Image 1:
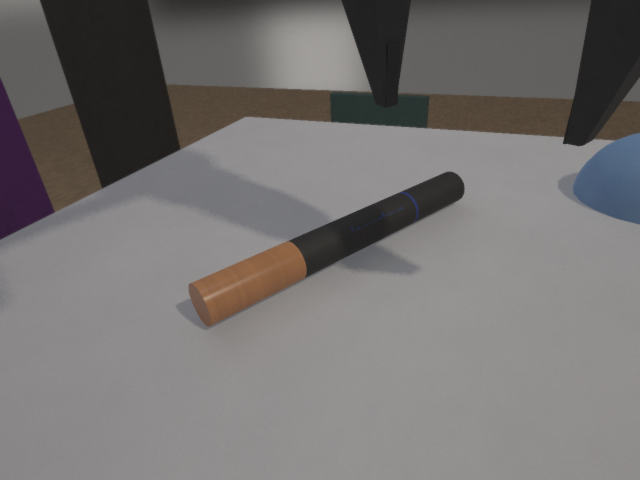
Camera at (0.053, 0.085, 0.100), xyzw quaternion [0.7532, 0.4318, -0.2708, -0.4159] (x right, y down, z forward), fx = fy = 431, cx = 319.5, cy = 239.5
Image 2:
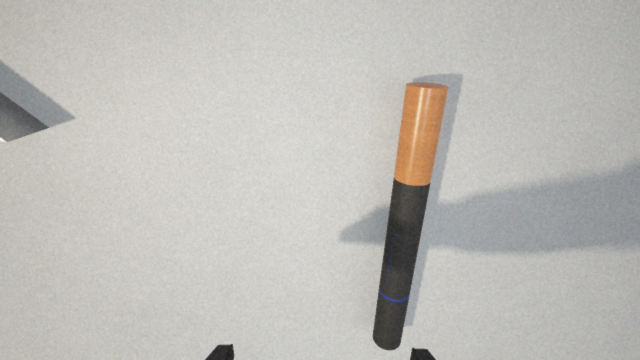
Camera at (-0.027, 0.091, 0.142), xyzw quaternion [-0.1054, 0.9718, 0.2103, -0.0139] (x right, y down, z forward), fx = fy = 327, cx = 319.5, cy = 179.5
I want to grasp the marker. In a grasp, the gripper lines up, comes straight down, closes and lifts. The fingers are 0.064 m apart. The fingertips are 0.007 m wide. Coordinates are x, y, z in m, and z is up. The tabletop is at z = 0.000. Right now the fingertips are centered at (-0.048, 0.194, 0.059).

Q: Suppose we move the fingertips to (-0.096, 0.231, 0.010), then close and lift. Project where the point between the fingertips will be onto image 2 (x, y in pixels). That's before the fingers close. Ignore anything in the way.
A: (392, 330)

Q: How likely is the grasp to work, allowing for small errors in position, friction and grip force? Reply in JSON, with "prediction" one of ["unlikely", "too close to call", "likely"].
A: {"prediction": "too close to call"}
